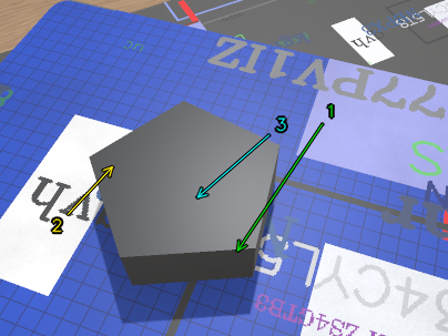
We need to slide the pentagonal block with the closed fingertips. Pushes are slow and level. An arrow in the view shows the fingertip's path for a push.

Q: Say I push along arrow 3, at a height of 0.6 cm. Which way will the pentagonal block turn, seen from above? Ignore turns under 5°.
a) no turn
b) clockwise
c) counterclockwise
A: a
